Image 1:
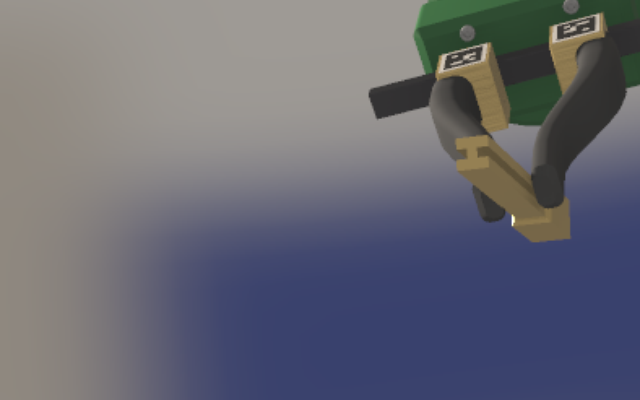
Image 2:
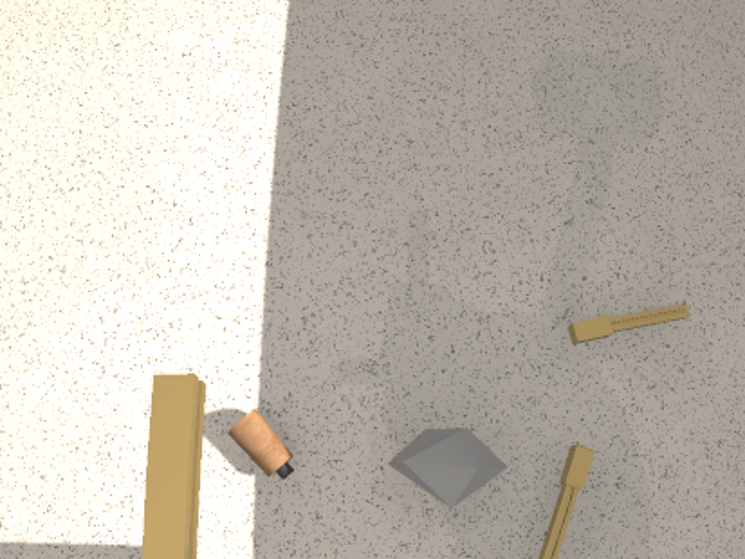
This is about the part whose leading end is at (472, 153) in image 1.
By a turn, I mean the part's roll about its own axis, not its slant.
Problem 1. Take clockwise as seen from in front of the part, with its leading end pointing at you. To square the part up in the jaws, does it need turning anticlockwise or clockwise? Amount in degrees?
8 deg anticlockwise
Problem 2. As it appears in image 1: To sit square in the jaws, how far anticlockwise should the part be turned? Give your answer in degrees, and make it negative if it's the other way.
8
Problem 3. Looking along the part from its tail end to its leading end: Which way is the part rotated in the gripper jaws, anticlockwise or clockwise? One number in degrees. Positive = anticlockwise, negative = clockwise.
8
